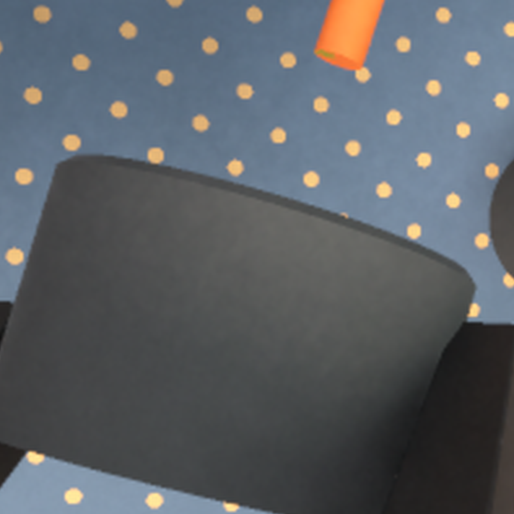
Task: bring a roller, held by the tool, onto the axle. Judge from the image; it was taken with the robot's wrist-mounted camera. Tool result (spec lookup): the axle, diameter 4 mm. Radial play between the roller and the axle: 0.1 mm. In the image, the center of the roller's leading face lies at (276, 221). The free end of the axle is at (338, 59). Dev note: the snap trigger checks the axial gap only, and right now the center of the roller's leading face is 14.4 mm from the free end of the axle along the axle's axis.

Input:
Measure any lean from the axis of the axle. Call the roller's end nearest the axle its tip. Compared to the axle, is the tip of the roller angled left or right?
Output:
Left.
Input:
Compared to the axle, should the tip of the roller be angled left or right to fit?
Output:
Right.
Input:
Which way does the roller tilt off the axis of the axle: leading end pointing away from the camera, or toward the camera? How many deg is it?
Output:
toward, 1 deg
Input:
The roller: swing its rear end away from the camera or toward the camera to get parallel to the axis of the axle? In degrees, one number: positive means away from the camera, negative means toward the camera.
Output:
-1
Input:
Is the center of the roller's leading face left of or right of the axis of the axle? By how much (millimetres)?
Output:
left, 1 mm
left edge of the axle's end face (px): (314, 51)
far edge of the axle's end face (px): (336, 65)
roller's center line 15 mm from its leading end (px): (223, 405)
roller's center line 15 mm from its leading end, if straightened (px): (216, 403)
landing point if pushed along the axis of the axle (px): (333, 53)
